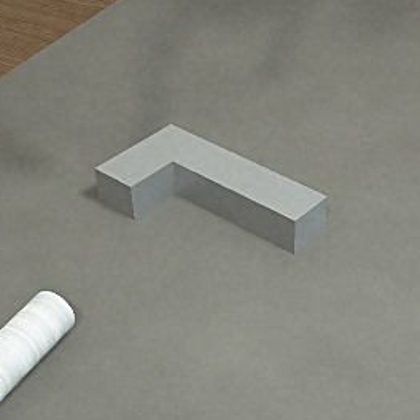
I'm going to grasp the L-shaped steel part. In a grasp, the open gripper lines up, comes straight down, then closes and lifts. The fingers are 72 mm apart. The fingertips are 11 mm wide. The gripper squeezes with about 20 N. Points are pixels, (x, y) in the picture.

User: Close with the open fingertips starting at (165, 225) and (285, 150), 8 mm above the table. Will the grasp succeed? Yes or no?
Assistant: Yes
